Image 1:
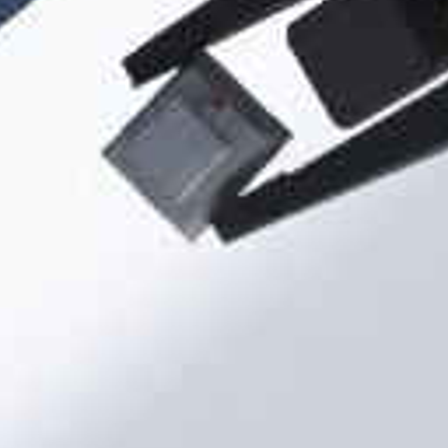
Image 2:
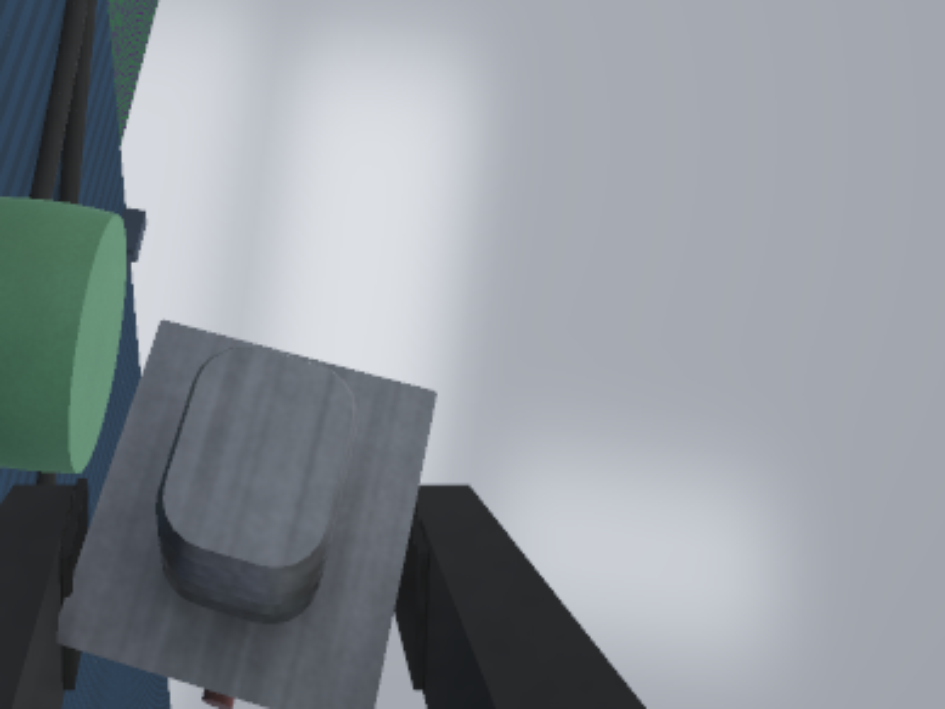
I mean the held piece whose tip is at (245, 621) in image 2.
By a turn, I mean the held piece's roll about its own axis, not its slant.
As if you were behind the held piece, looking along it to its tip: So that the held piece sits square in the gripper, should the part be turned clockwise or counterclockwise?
Counterclockwise

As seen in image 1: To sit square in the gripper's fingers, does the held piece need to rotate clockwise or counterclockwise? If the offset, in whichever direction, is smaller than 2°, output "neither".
Clockwise
